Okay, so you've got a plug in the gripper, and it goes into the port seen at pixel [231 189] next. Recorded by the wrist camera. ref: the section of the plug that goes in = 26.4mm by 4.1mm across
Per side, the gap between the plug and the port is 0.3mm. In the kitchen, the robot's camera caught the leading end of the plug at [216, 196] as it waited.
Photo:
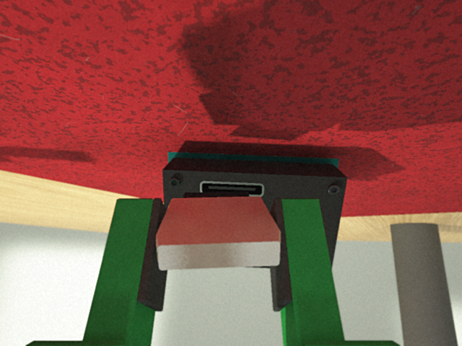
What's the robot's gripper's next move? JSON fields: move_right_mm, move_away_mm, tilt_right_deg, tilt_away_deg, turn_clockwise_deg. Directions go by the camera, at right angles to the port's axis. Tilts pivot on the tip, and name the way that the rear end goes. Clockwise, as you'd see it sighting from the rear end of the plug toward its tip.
{"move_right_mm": 6.1, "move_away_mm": 0.2, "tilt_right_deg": -5, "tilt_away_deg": 6, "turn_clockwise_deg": 2}

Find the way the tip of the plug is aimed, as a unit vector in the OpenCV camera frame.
[-0.07, -0.22, 0.97]

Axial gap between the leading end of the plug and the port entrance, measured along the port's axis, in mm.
11.6 mm

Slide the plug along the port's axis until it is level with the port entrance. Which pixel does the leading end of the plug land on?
[218, 186]
